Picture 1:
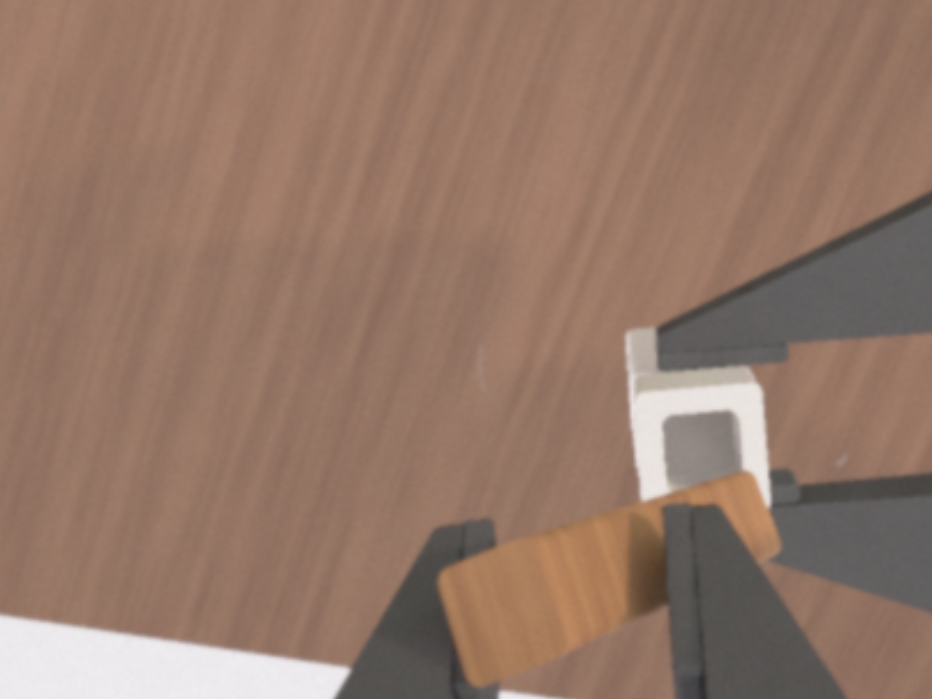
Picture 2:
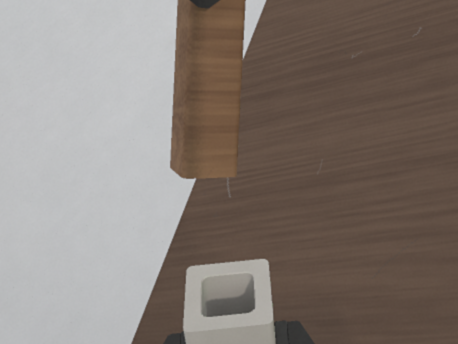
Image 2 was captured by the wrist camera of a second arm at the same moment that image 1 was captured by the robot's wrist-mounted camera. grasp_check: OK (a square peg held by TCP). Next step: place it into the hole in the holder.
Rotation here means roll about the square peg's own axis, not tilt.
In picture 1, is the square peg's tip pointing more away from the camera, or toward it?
away

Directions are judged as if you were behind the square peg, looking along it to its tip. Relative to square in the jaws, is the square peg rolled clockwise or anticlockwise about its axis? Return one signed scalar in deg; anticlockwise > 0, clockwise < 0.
17

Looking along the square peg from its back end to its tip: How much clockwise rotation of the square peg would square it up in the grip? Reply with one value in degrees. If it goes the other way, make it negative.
17

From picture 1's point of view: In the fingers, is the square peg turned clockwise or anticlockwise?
anticlockwise

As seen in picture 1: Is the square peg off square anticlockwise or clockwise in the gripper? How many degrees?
17 degrees anticlockwise
